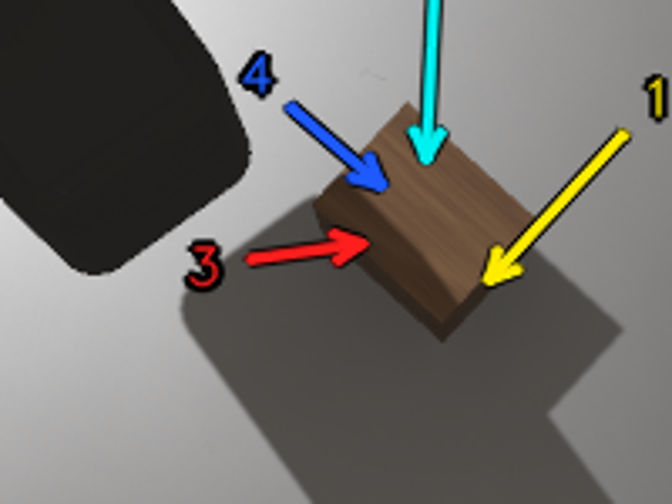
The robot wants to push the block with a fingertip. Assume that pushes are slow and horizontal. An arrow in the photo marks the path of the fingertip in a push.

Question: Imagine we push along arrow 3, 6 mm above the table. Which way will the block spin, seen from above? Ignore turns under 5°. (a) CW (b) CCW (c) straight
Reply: a
